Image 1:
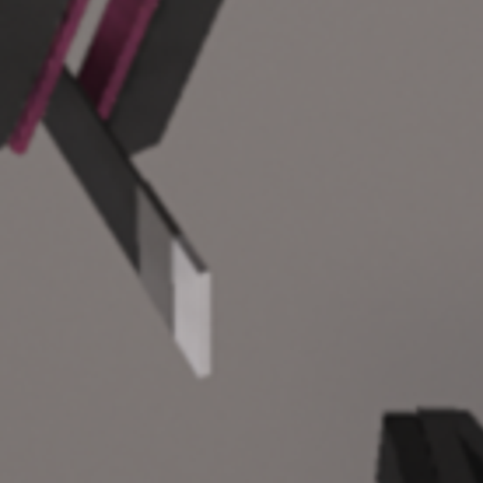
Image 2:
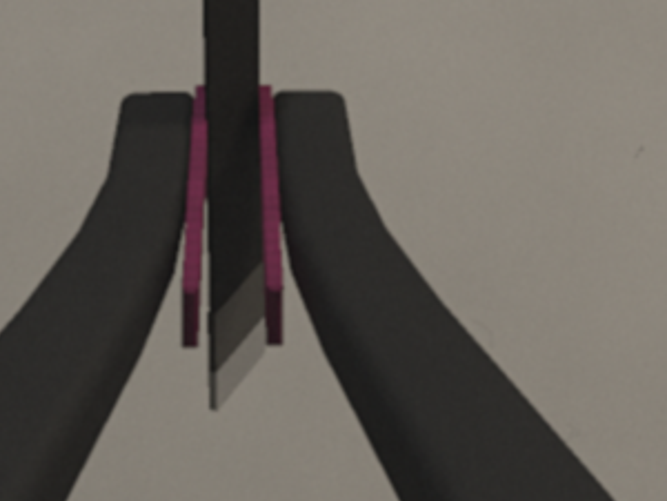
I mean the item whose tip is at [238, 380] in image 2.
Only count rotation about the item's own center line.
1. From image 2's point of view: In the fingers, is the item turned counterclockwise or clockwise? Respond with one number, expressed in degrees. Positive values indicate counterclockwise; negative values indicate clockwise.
-26.6
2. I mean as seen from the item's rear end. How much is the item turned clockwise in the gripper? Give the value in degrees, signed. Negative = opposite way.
26.6
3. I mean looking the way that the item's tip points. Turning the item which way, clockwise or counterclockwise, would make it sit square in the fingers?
counterclockwise
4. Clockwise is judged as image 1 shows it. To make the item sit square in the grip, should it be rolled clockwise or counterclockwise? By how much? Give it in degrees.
26.6° clockwise
